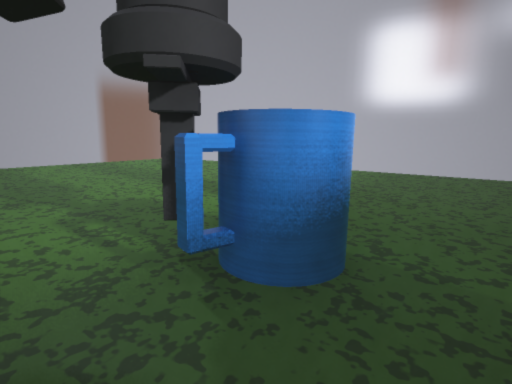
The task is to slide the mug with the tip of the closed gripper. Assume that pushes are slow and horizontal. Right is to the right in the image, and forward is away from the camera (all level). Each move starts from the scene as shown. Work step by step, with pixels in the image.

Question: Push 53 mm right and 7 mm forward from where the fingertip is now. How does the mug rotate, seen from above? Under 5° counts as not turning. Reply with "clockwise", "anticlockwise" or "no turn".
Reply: Center of mass: (275, 200)
Path: (180, 218) to (256, 216)
Looking along the push, its line passes 28 mm left of the center of mass.
Pushing on the left turns it clockwise.
Answer: clockwise

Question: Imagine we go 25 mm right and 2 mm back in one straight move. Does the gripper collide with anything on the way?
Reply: Path of the gripper's tip: (180, 218) to (215, 219)
Height above the table: 21 mm to 21 mm
After 14 mm, a finger hits the mug at (219, 114).
Answer: Yes

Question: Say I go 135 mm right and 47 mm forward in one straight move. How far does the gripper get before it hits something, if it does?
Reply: Path of the gripper's tip: (180, 218) to (353, 205)
Height above the table: 21 mm to 21 mm
After 16 mm, a finger hits the mug at (222, 115).
Answer: About 16 mm

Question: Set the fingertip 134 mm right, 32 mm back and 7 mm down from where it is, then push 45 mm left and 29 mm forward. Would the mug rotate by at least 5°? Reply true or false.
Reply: Center of mass: (275, 200)
Path: (392, 247) to (309, 231)
Looking along the push, its line passes 28 mm right of the center of mass.
Pushing on the right turns it counterclockwise.
Answer: true

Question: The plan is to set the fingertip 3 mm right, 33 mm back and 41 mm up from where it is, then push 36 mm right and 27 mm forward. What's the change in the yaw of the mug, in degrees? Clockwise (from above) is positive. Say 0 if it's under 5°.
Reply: Center of mass: (275, 200)
Path: (169, 163) to (236, 160)
Looking along the push, its line passes 26 mm left of the center of mass.
Pushing on the left turns it clockwise.
Answer: 18
